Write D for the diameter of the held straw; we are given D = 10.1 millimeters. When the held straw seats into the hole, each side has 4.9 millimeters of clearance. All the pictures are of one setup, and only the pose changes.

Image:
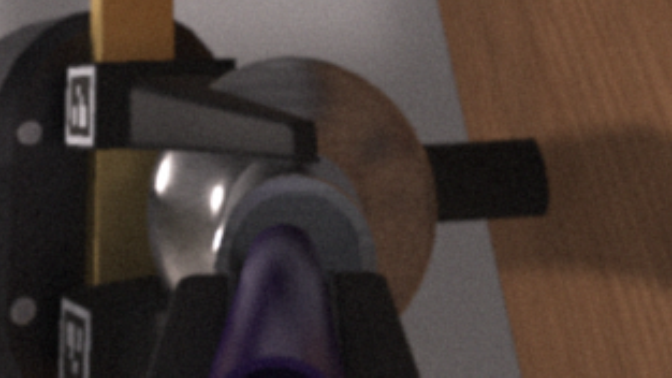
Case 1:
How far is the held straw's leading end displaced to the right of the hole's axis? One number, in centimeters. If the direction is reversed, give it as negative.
-0.2
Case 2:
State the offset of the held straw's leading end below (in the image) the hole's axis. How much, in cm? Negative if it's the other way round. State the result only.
-0.2
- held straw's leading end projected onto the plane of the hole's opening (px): (283, 247)

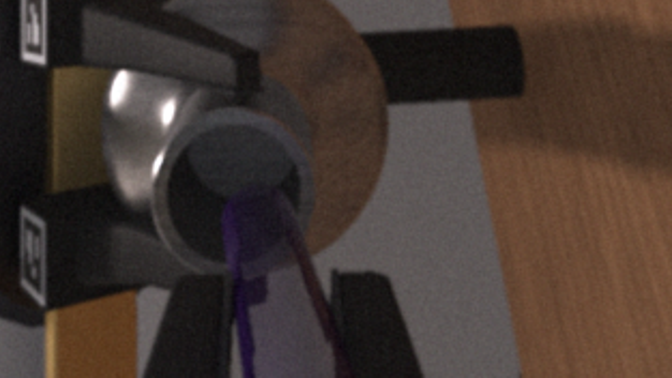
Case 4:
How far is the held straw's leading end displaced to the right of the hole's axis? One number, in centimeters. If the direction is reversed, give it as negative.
0.4
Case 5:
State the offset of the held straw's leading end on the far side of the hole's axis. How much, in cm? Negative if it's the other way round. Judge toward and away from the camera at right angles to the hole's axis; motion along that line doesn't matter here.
0.1
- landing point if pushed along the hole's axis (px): (259, 203)

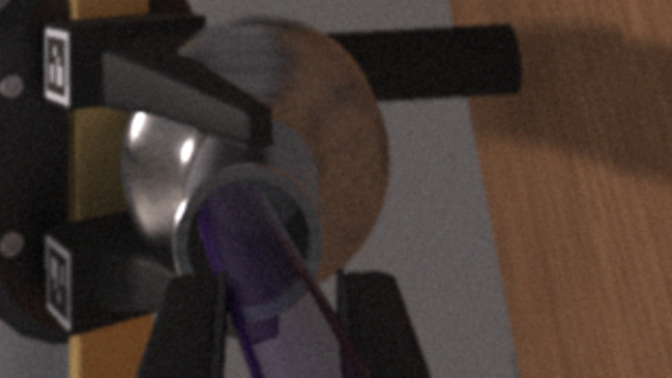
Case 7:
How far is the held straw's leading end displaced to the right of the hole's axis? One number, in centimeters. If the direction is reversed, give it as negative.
-0.2
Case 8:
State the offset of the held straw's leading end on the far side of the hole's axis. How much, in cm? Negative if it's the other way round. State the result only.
-1.1
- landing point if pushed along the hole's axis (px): (241, 172)
